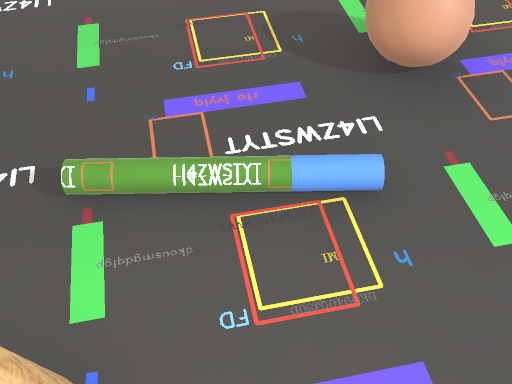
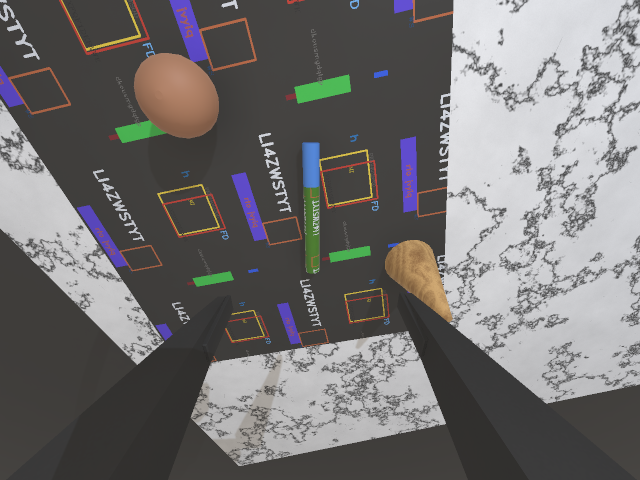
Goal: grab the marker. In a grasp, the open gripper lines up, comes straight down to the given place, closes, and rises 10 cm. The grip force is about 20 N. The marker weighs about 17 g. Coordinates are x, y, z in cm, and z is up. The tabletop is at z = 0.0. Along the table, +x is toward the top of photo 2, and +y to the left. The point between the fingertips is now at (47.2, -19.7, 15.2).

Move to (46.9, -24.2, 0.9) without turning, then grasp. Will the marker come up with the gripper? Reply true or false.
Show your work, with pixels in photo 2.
Open fingertips: (316, 213) and (397, 212)
Their height above the table: 0.9 cm
Way in: a finger hits the marker at (311, 211).
Answer: false

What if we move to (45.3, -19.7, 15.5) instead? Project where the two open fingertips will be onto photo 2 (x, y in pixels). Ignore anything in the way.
(236, 333) and (394, 329)
